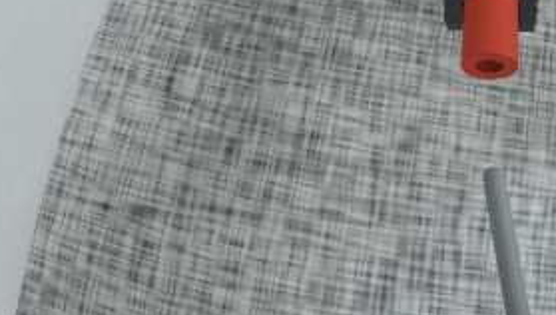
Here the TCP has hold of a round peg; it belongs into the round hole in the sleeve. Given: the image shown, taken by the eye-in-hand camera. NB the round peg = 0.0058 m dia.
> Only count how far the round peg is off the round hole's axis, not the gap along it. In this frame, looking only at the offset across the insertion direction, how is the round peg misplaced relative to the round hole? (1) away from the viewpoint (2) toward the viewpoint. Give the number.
1
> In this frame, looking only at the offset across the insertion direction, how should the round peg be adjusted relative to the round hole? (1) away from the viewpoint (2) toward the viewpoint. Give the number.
2
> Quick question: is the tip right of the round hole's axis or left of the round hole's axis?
Right
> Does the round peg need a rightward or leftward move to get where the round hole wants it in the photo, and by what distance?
Leftward, 1.2 mm
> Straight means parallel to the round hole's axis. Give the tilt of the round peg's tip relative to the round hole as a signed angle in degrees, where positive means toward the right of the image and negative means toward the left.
-10.5°
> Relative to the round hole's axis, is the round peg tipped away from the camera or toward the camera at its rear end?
Away
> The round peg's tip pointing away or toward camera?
toward
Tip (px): x=492, y=166
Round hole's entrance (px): x=489, y=66
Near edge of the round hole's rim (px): x=489, y=59
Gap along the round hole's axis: 27.1 mm
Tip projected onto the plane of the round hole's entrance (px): x=493, y=72
